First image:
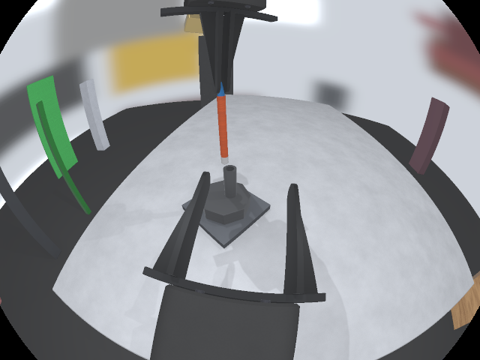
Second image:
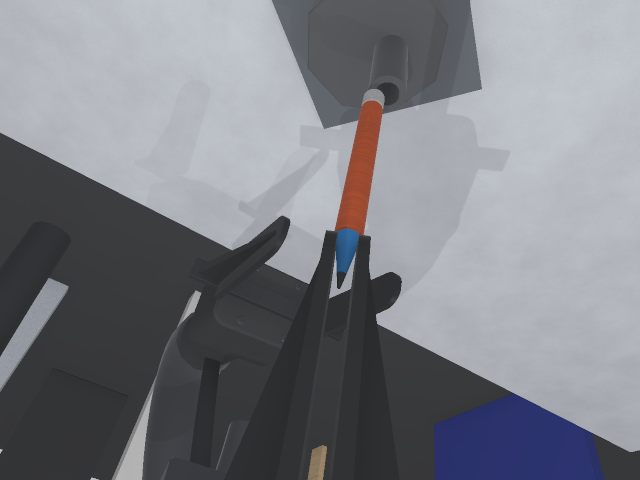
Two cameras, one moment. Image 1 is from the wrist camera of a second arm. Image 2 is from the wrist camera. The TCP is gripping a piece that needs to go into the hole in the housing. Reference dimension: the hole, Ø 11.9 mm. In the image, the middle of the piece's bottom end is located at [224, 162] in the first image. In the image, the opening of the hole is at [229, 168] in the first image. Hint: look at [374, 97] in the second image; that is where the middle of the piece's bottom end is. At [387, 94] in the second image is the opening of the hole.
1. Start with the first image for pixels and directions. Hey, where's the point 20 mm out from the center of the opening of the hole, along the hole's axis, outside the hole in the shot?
[229, 155]

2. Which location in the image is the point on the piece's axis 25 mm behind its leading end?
[223, 146]

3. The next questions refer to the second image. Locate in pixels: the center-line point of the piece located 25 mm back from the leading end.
[368, 128]

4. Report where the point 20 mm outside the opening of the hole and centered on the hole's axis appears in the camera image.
[385, 116]

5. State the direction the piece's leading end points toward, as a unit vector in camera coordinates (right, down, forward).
[0.17, -0.72, 0.67]

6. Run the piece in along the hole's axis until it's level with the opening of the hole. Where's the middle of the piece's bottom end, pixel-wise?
[375, 87]

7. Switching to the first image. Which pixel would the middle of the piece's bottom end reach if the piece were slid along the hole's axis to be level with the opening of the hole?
[225, 168]

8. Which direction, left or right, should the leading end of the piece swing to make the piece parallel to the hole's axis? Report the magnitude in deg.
1° left

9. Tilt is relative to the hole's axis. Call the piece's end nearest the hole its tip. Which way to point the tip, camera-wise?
Toward the camera.

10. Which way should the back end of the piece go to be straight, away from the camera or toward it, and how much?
Away from the camera, 2 degrees.

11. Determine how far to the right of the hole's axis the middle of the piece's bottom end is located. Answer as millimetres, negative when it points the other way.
-6.4

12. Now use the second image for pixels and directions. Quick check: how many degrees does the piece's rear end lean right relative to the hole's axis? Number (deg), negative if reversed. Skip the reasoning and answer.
-2

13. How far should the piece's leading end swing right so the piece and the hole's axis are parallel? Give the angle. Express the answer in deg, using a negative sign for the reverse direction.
-2
